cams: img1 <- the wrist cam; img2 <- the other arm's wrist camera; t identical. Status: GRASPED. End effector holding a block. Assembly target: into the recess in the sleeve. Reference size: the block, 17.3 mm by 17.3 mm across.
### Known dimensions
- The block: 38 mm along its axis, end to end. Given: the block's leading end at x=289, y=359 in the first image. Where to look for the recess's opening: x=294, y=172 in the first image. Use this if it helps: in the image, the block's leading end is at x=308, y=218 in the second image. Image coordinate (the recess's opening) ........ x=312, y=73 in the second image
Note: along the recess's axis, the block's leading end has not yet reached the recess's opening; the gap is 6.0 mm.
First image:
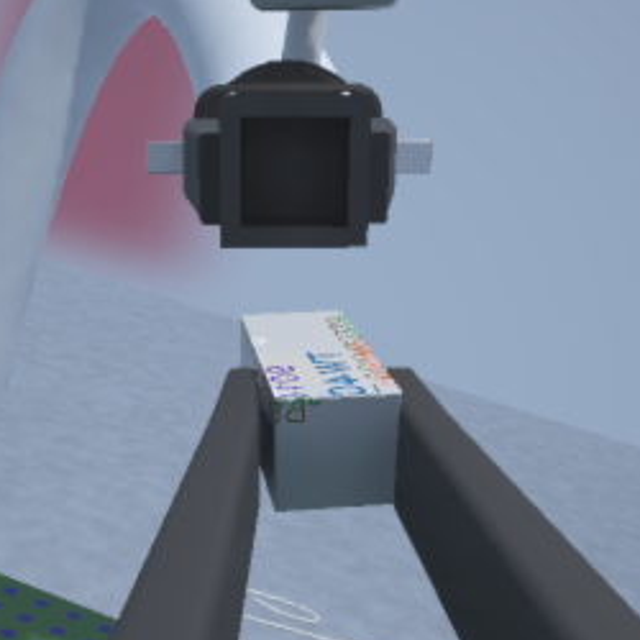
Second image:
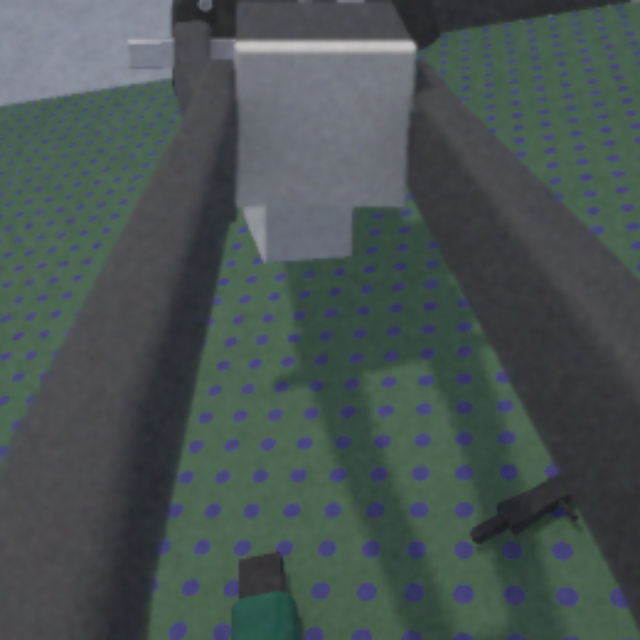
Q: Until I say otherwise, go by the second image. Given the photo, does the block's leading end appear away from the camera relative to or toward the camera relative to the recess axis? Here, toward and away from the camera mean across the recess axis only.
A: Away
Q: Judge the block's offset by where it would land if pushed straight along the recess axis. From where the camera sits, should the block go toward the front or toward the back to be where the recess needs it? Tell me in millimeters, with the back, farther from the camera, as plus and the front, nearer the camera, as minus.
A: -31.4 mm
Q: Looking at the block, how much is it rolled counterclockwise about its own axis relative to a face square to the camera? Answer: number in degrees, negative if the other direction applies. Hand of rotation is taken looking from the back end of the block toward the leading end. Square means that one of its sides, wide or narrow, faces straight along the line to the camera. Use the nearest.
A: 28.4
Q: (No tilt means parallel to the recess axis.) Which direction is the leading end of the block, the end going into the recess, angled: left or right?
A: right
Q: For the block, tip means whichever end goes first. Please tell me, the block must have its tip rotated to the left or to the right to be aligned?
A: To the left.
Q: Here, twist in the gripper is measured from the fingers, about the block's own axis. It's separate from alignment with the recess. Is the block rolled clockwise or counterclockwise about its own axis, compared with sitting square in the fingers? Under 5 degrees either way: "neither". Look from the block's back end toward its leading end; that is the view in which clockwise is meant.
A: neither
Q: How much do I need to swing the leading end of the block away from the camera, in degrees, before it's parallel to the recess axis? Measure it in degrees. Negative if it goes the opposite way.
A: 4.6
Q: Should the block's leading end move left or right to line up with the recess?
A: Right
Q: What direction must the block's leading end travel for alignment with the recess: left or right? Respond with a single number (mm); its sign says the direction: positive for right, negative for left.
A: 4.6
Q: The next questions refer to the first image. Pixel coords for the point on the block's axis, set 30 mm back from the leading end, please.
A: x=325, y=430
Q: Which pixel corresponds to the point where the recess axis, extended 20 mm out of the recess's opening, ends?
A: x=296, y=179
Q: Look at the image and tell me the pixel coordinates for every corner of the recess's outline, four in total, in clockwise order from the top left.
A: x=240, y=117, x=350, y=116, x=347, y=227, x=240, y=227
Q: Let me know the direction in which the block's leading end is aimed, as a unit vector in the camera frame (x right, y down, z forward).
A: [-0.12, -0.37, 0.92]
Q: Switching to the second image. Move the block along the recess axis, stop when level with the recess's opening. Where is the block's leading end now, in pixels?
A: x=311, y=234
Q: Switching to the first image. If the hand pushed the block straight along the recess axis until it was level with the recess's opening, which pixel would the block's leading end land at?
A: x=289, y=351
